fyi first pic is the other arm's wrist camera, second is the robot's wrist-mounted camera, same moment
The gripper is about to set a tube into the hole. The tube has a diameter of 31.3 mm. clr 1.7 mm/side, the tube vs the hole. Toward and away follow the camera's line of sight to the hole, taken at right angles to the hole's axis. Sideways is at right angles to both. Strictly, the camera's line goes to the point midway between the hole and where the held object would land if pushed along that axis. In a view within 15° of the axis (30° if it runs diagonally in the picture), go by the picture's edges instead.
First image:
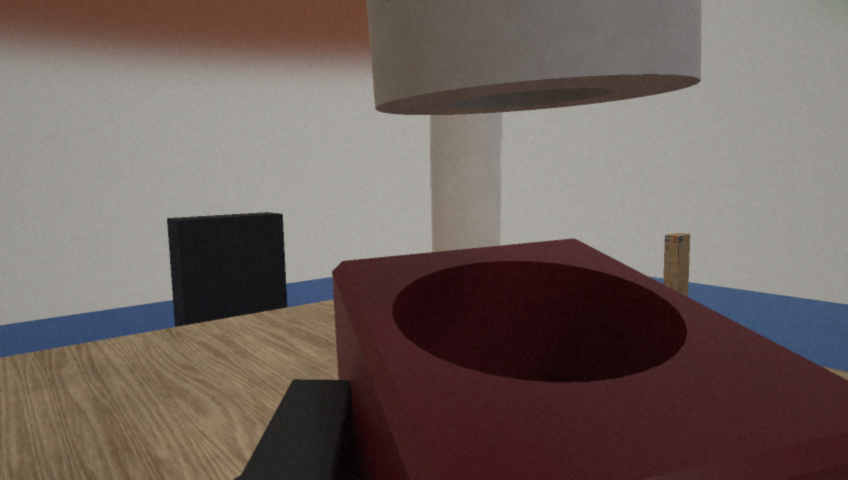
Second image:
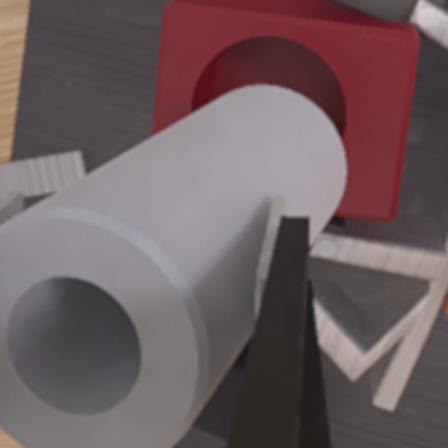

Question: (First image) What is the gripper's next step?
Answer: Tilt the tube's rear end 5° right and 8° toward the camera, pivoting on its tip. Move the tube 0.16 cm right and 0.51 cm away from the camera. Then slide it straight in.
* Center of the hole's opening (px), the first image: (532, 306)
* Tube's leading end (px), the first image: (528, 99)
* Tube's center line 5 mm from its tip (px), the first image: (527, 48)
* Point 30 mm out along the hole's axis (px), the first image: (546, 48)
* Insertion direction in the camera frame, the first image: [0.01, 0.96, 0.29]
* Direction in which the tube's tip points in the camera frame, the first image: [0.07, 0.99, 0.15]
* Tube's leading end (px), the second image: (266, 165)
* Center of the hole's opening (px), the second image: (268, 113)
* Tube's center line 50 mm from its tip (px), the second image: (150, 273)
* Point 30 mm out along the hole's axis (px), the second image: (244, 151)
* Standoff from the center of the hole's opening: 2.50 cm
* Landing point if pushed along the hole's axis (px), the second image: (283, 132)
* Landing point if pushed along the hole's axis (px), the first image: (518, 323)

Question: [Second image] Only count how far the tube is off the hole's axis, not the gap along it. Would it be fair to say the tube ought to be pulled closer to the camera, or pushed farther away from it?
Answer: pulled

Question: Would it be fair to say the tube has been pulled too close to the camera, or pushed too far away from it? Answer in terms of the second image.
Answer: pushed
